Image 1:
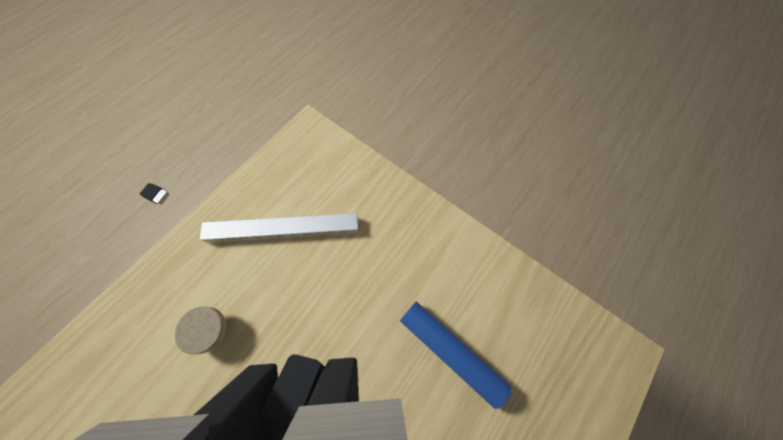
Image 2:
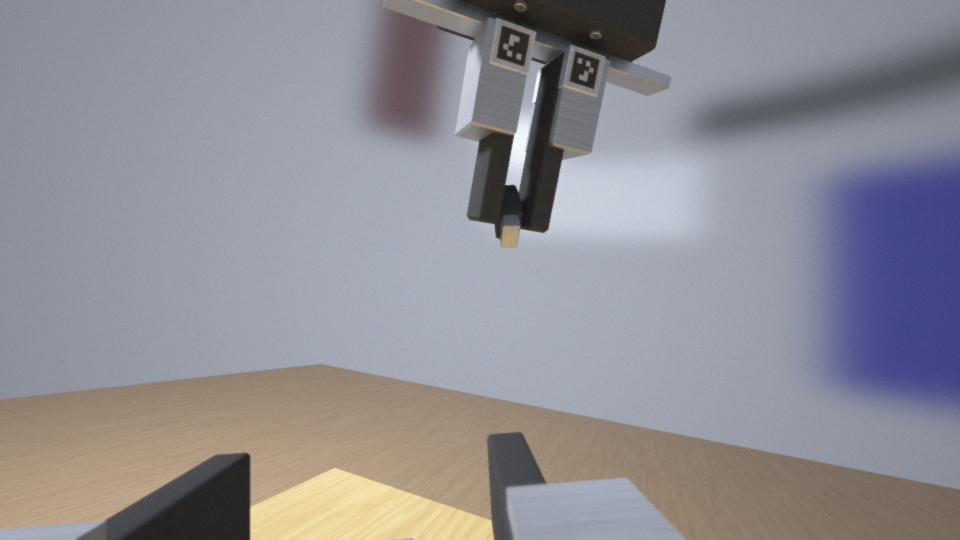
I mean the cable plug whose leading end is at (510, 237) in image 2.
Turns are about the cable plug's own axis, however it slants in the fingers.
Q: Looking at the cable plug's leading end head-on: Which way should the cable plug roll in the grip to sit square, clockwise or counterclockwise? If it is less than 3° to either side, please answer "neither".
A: Clockwise
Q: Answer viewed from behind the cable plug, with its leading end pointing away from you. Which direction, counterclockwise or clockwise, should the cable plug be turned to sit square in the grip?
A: Counterclockwise
